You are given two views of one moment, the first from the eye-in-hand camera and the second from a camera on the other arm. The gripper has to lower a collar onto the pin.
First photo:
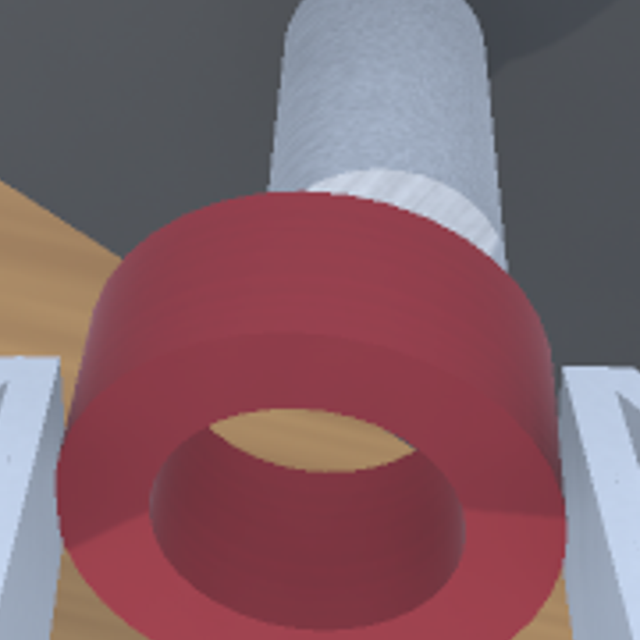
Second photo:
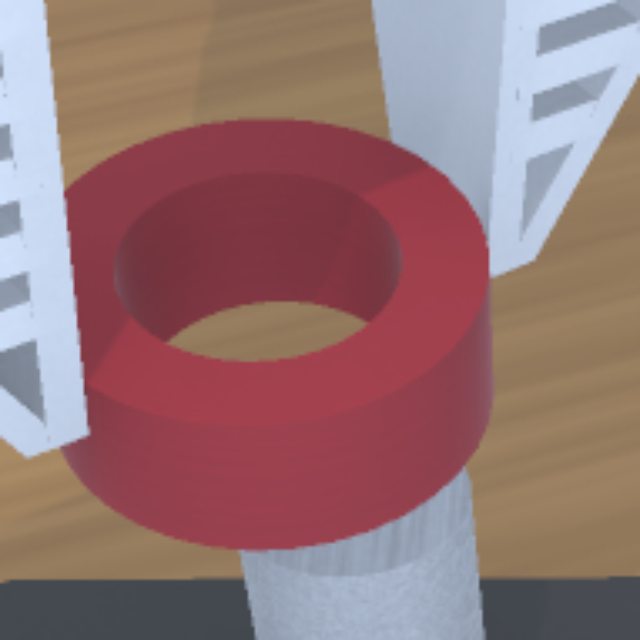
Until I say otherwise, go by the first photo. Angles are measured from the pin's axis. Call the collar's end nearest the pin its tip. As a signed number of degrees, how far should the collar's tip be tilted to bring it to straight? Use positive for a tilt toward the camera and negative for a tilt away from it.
-5°
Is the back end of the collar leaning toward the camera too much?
No
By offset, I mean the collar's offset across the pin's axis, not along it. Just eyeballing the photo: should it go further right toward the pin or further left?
It should go further right.
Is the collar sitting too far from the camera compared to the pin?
No
